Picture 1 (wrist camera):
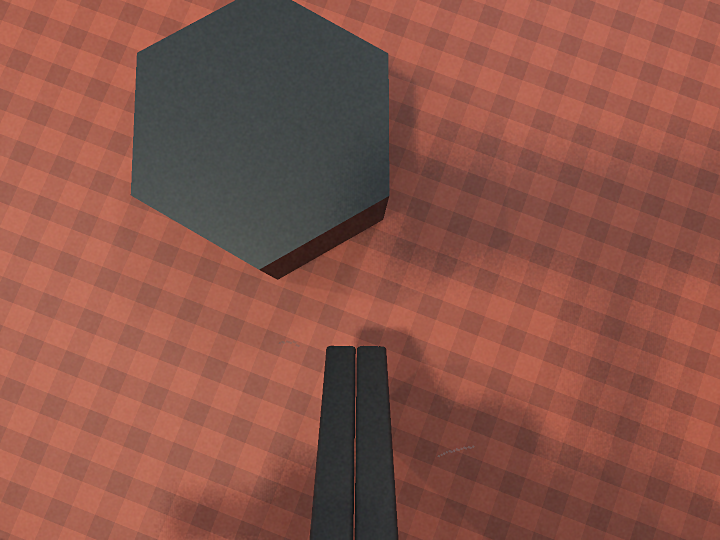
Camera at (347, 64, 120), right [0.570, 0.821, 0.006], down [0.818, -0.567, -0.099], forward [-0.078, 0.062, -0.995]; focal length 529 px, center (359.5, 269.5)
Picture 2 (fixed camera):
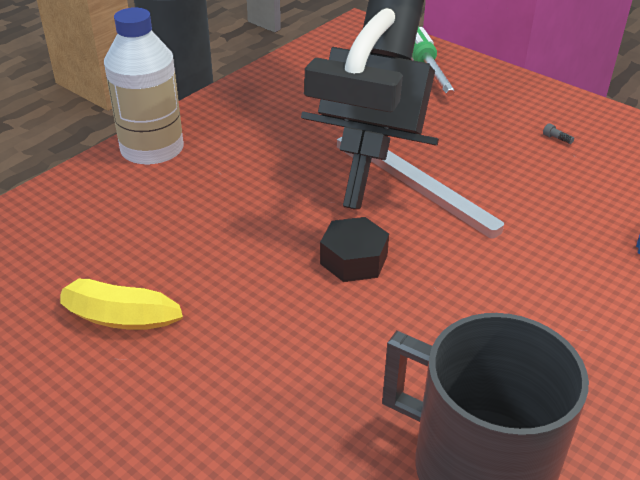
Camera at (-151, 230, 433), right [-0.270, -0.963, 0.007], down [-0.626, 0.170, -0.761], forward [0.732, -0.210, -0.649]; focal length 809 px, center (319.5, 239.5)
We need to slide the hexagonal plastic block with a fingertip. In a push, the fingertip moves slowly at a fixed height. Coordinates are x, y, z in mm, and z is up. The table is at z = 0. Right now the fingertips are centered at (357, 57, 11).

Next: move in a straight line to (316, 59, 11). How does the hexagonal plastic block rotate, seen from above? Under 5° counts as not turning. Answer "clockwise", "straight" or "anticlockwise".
clockwise
